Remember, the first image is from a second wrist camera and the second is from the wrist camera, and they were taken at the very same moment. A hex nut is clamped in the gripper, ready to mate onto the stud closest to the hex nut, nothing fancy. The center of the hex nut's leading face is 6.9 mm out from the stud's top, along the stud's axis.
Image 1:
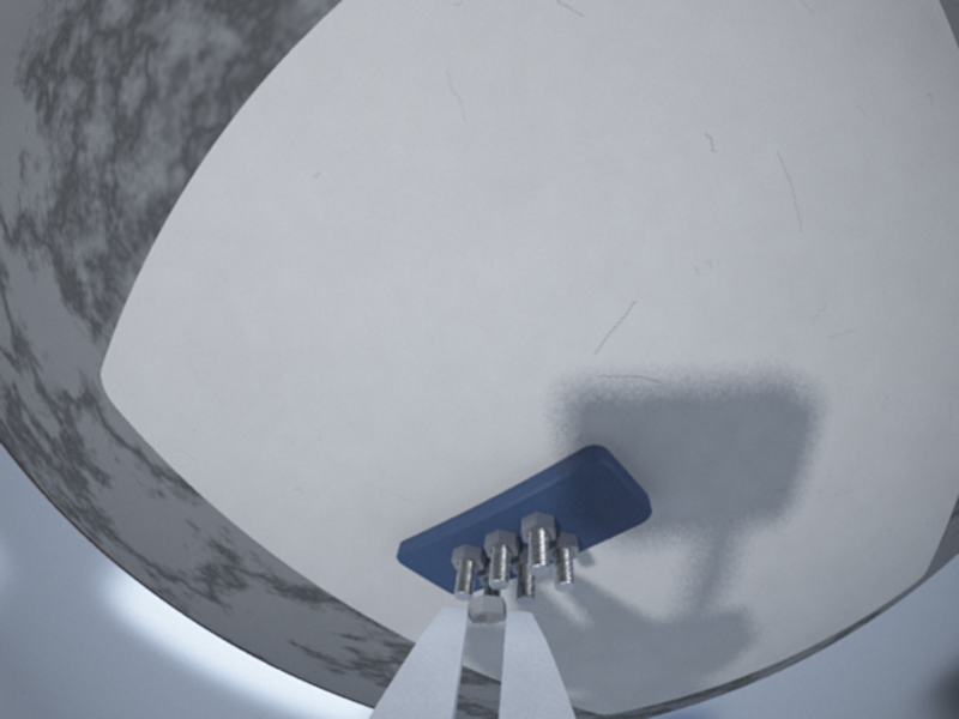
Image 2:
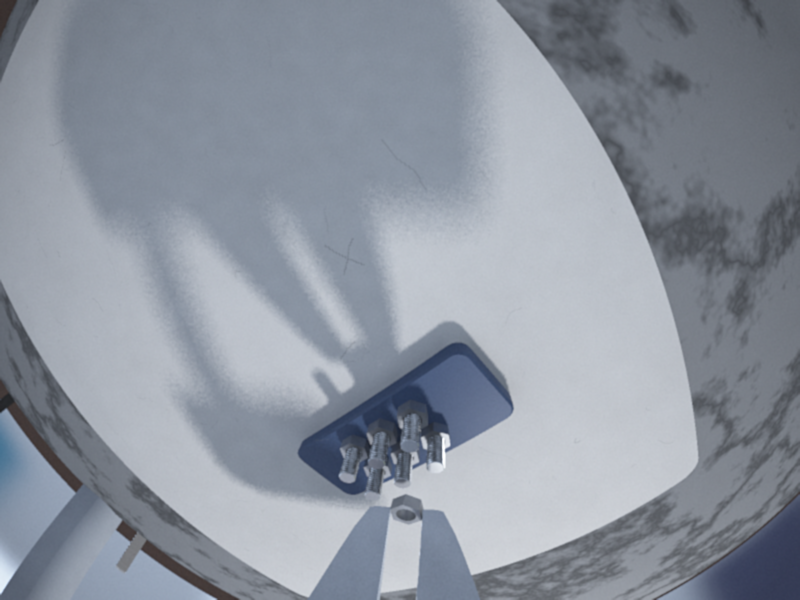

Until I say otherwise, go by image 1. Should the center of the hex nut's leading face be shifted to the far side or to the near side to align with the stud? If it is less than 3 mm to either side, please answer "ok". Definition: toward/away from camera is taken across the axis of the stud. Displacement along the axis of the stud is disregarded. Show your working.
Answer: Image 1: leading end at (487, 601), stud at (498, 585)
Image 2: leading end at (408, 503), stud at (402, 483)
Let g be the gap along the axis, d the offset away from image 1's camera, and s the offset to the right in image 1
s ≈ -2.9 mm
In image 1 it looks 4.9 mm out along the axis: 0.87 g + 0.49 d + 0.01 s = 4.9
In image 2 it looks 6.8 mm out along the axis: 0.79 g - 0.62 d + 0.02 s = 6.8
Solving: g = 6.9 mm, d = -2.2 mm
So: ok
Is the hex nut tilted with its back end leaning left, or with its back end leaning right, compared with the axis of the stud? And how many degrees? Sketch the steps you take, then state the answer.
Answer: Leading end at (487, 601)
10 mm back along its center line: (488, 634)
If it were straight, that would be at (484, 633)
The difference has a component of 4.0 px right
At about 3.83 px/mm, that's 4.0 / 3.83 = 1.0 mm
Its back end leans asin(1.0 / 10) = 6° that way, so its leading end points left
So: 6° right
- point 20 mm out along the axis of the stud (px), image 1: (493, 647)
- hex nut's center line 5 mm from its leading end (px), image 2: (405, 514)
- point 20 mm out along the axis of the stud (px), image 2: (396, 531)
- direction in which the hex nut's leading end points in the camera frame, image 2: [0.20, -0.29, 0.94]
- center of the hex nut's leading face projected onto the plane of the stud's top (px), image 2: (410, 488)
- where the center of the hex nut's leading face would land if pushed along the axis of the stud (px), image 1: (489, 581)
